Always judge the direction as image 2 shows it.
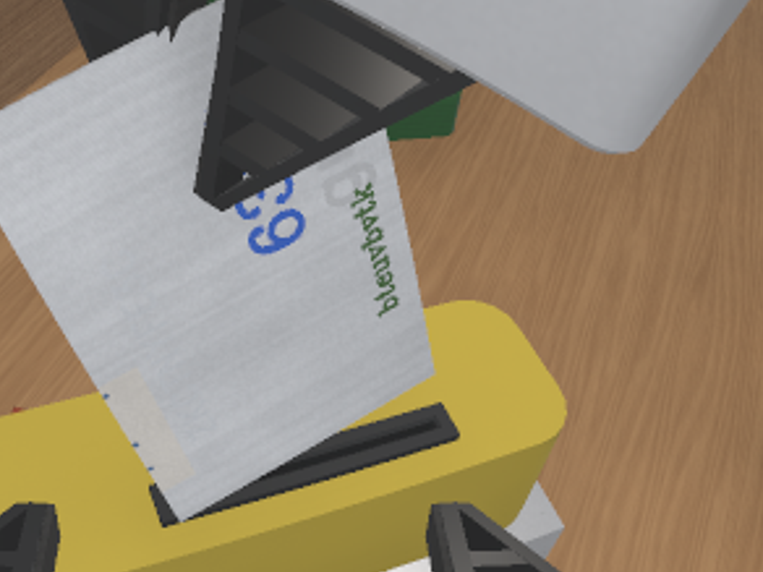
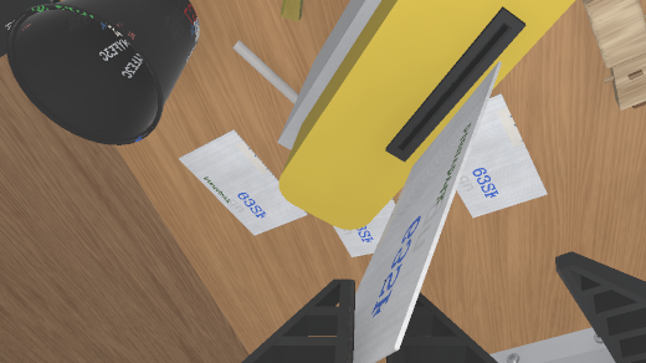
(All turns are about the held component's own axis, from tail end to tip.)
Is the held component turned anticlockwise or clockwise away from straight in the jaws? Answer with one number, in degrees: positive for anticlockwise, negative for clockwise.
-22.8
